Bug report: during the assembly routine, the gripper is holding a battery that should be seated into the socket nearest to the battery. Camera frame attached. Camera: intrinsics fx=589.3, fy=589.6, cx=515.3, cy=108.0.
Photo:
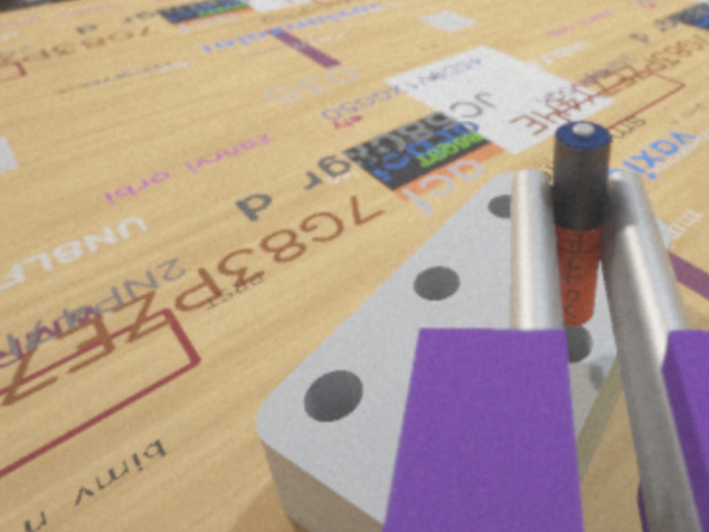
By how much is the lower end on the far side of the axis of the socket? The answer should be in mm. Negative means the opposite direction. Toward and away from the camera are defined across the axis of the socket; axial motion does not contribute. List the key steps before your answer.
Lower end at (569, 308), socket at (566, 341)
Gap along the axis ≈ 9.6 mm
Pushed straight in, it lands at (567, 339)
Its miss has a component of 1.5 px farther from the camera
Scale that way ≈ 3.66 px/mm
Offset = 1.5 / 3.66 = 0.4 mm
Final answer: 0.4
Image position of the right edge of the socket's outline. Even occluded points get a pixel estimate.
(593, 344)
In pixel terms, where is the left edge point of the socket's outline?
(540, 337)
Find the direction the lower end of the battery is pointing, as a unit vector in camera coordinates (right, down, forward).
[-0.01, 0.88, 0.48]
